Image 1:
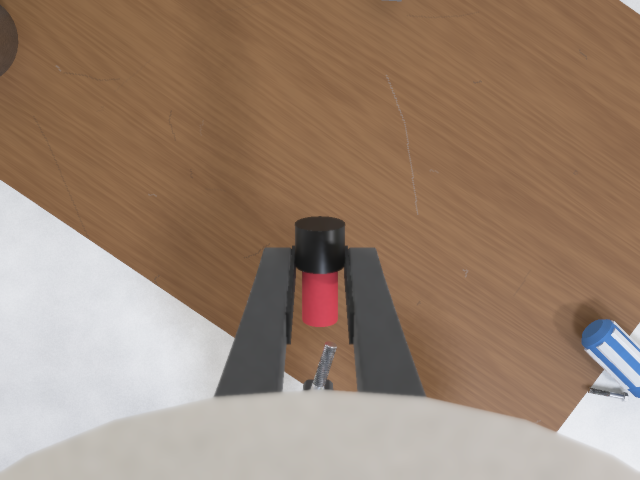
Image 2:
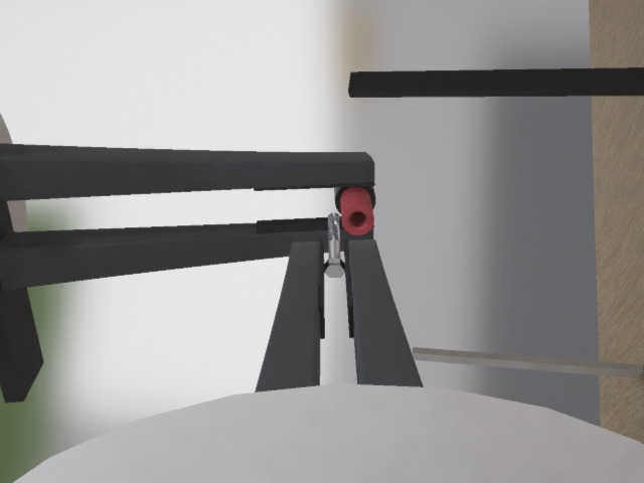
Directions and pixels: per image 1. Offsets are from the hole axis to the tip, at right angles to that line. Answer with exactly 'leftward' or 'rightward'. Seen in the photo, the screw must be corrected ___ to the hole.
leftward

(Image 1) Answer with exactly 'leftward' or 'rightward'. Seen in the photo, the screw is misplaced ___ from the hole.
rightward

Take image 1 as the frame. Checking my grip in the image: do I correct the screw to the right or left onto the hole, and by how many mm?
Left, 2.7 mm

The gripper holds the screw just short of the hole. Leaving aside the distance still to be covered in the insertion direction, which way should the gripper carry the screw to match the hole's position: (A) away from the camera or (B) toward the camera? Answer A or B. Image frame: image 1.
A

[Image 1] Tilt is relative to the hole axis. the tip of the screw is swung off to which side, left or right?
right
